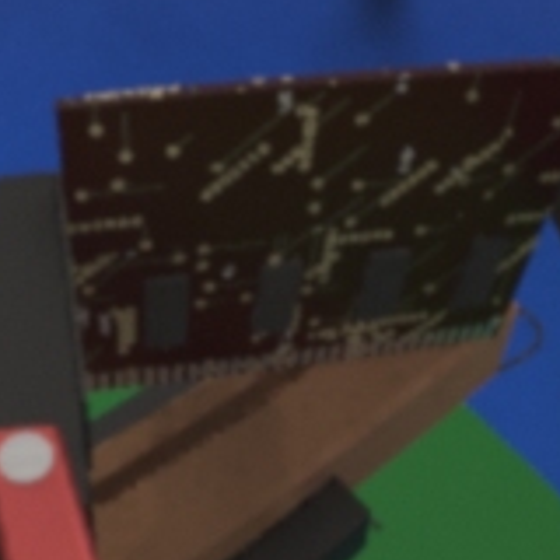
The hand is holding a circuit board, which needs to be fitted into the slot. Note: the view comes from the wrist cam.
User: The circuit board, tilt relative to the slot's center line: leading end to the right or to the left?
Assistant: left
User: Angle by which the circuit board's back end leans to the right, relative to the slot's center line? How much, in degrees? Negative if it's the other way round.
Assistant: 3.2
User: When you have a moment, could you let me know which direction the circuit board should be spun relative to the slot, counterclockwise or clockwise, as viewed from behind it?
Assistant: Counterclockwise
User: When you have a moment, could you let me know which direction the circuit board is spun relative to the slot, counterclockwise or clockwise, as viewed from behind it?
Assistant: Clockwise
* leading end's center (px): (299, 362)
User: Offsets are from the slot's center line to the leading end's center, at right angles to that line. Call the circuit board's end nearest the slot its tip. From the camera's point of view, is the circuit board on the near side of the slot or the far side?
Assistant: The far side.
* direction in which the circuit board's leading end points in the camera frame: [0.09, 0.68, 0.72]
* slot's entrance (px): (278, 376)
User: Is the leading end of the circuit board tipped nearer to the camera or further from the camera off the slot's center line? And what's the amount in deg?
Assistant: further, 3.1°
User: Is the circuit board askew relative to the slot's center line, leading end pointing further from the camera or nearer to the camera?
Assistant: further
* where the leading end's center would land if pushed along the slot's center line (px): (298, 368)
